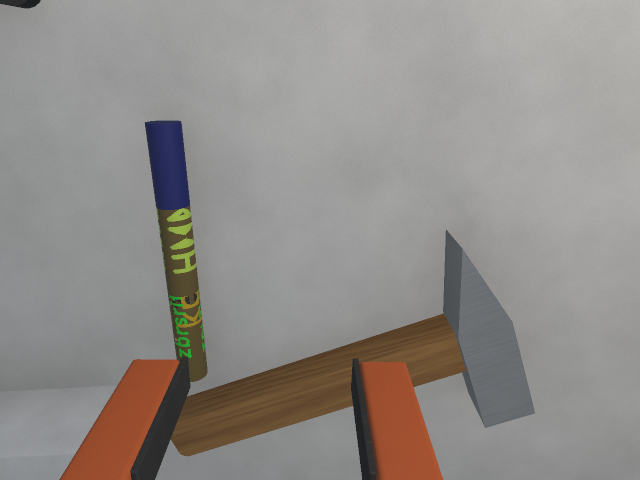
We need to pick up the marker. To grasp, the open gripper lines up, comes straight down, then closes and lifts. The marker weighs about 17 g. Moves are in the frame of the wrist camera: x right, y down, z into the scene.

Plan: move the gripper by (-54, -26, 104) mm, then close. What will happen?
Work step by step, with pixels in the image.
Open fingertips: (143, 260) and (232, 262)
Their height above the table: 9 mm
Way in: clear.
The fingers overlap it by 7 mm from their tips.
Width at the pads: 15 mm
Once gripped, the pads press on it about 5° from head-on.
Weight: about 17 g
Center of mass: (179, 260), 1 mm horizontally from the middle of where it's gripped
The pads can hold that.
Answer: It's held firmly, and lifts cleanly.

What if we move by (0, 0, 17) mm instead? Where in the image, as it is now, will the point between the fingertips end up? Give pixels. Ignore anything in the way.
(276, 356)
